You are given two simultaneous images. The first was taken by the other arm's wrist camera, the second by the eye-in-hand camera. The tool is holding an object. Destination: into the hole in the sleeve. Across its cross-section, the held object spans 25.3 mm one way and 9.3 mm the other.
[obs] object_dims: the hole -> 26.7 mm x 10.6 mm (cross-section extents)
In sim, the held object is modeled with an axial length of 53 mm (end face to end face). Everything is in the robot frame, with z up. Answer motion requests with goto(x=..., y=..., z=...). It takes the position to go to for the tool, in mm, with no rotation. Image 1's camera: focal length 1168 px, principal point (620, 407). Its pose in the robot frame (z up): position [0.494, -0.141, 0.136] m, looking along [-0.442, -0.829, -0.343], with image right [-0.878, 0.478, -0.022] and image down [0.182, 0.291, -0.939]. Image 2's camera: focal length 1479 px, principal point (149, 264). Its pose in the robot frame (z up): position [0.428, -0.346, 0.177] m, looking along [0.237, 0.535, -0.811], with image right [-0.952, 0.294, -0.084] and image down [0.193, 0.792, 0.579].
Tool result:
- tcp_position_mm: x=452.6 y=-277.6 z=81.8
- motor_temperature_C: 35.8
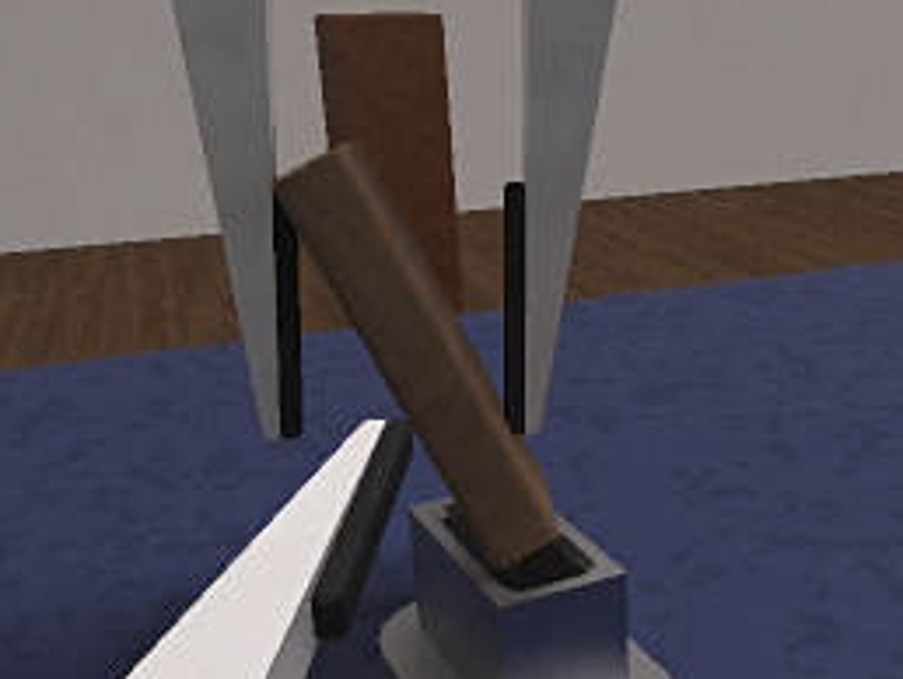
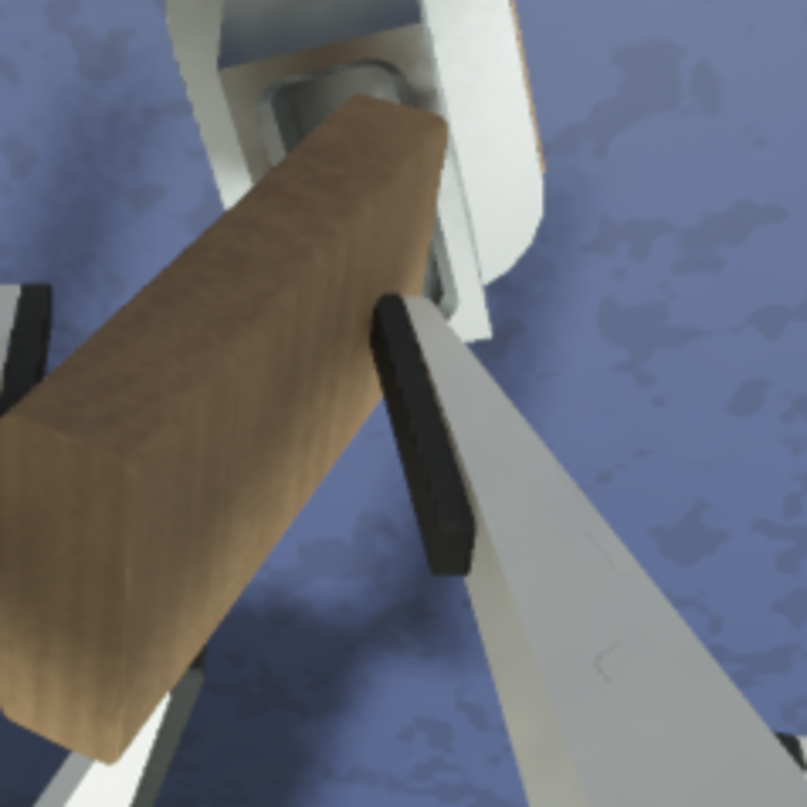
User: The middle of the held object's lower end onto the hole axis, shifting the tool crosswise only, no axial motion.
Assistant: goto(x=454.0, y=-278.6, z=81.8)
